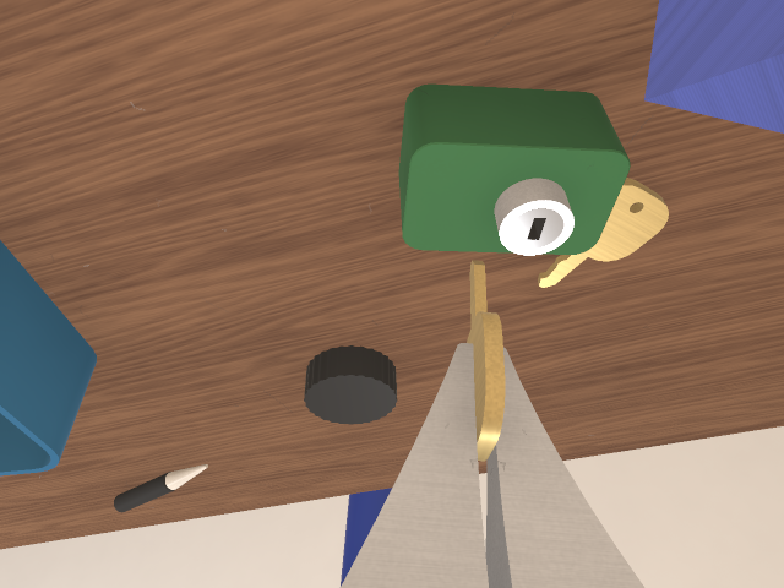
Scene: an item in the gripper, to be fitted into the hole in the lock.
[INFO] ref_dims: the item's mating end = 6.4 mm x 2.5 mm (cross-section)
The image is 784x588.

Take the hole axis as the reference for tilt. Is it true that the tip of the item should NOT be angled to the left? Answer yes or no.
no
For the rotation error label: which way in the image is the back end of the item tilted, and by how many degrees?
Left, 7°
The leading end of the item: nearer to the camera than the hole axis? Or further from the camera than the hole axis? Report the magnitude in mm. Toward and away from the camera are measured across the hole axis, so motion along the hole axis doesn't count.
Further, 3.3 mm
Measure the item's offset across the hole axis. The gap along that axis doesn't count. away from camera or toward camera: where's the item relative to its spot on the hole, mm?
away from camera, 3.3 mm
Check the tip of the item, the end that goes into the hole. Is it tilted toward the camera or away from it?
Toward the camera
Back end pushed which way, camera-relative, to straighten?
Toward the camera.
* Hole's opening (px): [536, 229]
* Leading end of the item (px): [476, 262]
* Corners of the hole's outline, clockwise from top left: [534, 217], [546, 218], [538, 239], [527, 239]
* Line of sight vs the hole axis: 44°
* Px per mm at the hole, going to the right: 4.5
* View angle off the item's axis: 52°
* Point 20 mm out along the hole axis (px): [555, 293]
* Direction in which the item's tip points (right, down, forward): [0.06, -0.81, 0.58]
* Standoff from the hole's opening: 3.2 mm
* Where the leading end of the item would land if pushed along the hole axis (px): [475, 253]
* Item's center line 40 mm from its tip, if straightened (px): [502, 411]
